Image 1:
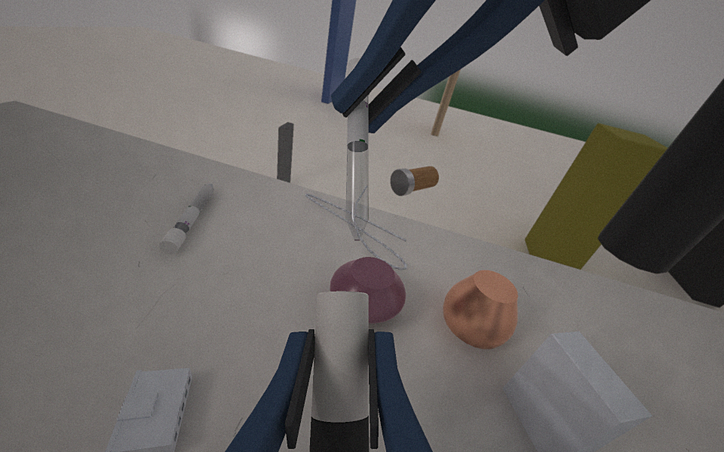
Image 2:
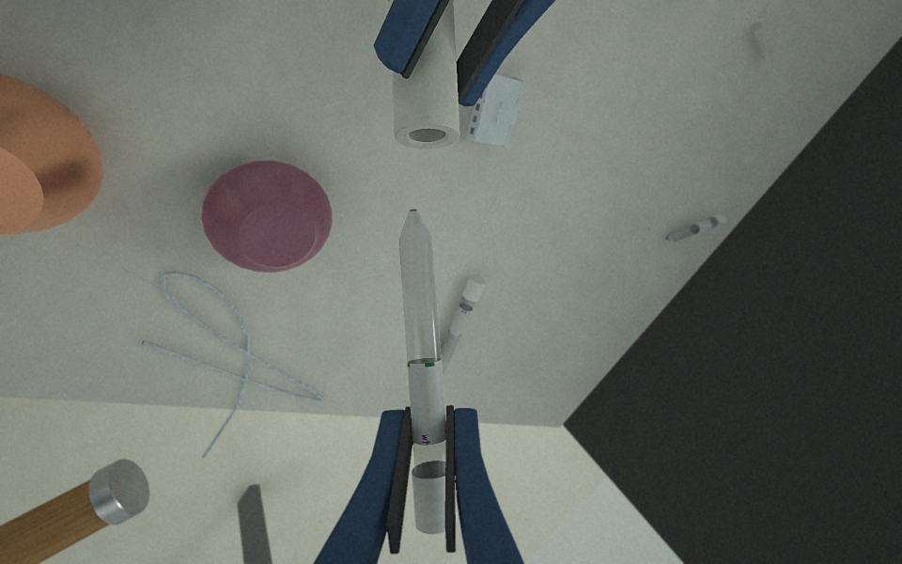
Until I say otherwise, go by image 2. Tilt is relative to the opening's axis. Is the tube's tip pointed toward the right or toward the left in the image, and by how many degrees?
Toward the left, 2°

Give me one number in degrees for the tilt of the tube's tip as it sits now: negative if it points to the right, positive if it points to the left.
+2°

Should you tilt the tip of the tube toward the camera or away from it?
toward

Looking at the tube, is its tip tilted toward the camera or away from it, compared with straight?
away

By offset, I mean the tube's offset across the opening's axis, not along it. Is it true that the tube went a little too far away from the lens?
No

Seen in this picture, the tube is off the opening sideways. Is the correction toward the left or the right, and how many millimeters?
Toward the right, 5.3 mm

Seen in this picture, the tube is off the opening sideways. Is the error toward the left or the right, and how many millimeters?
Toward the left, 5.3 mm
